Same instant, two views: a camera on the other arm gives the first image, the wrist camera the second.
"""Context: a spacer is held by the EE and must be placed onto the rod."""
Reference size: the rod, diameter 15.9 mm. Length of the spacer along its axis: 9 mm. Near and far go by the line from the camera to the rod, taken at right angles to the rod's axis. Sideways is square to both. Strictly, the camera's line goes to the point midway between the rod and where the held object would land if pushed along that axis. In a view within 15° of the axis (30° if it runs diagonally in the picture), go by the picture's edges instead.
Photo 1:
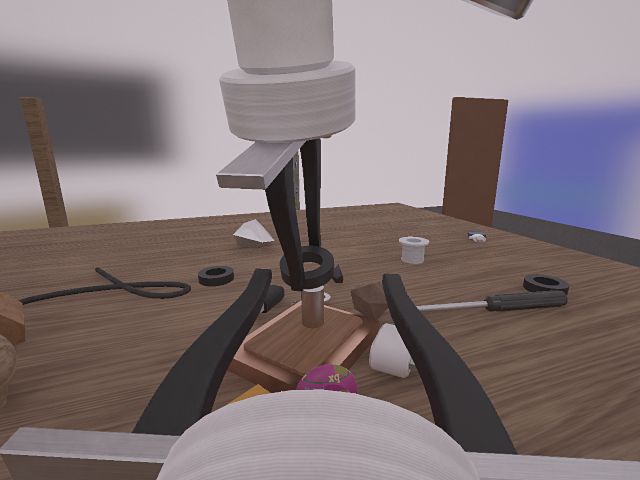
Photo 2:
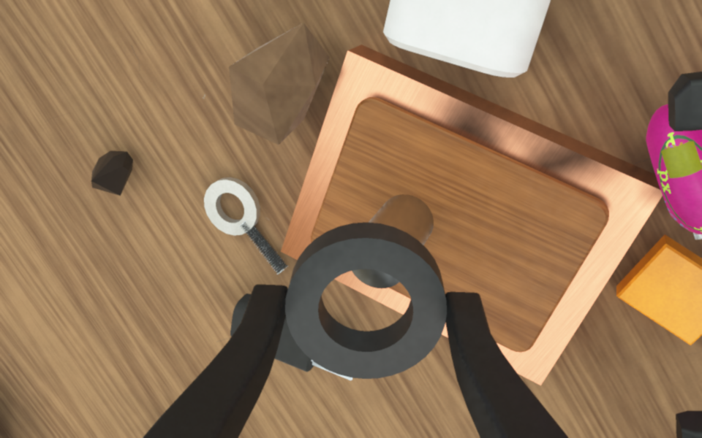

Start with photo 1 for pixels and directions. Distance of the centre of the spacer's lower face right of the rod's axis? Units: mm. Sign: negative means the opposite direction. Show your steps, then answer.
Leading end at (307, 271), rod at (312, 287)
Gap along the axis ≈ 11.8 mm
Pushed straight on, it lands at (308, 287)
Its miss has a component of 4.2 px left
Scale that way ≈ 1.44 px/mm
Offset = 4.2 / 1.44 = 2.9 mm
So: -2.9
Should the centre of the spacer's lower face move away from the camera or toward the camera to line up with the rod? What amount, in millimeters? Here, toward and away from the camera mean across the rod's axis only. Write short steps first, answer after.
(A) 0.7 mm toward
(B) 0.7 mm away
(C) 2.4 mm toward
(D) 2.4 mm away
Photo 1: leading end at (307, 271), rod at (312, 287)
Photo 2: leading end at (366, 292), rod at (376, 260)
Let g be the gap along the axis, d the offset away from photo 1's camera, and s the offset to the right in photo 1
s ≈ -2.9 mm
In photo 1 it looks 10.5 mm out along the axis: 0.91 g + 0.4 d = 10.5
In photo 2 it looks 2.6 mm across the axis (right is positive): -0.69 d - 0.72 s = 2.6
Solving: g = 11.9 mm, d = -0.7 mm
So: B
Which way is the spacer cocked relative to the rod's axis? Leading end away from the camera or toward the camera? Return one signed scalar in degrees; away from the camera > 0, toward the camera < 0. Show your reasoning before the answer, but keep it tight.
If it were straight, the spacer would be seen about 69° from end-on
It's seen about 51° from end-on
Its back end leans 69 - 51 = 18° toward the camera, so its leading end points away from the camera
So: 18
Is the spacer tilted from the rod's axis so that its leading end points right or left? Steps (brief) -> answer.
Leading end at (307, 271)
10 mm back along its center line: (306, 260)
If it were straight, that would be at (307, 257)
The difference has a component of 1.0 px left
At about 1.49 px/mm, that's 1.0 / 1.49 = 0.7 mm
Its back end leans asin(0.7 / 10) = 4° that way, so its leading end points right
So: right
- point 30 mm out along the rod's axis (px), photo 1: (311, 245)
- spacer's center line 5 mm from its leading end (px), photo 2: (365, 302)
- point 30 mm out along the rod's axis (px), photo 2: (332, 319)
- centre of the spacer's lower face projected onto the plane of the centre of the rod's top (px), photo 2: (381, 270)
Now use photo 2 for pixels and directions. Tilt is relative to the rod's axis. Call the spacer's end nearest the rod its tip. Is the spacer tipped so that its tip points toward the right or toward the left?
Its tip points toward the left.
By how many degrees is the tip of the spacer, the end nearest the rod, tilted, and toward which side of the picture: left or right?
15° to the left
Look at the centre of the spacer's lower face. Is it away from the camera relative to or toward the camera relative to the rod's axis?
away
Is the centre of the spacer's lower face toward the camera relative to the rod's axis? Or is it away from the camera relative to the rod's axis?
away
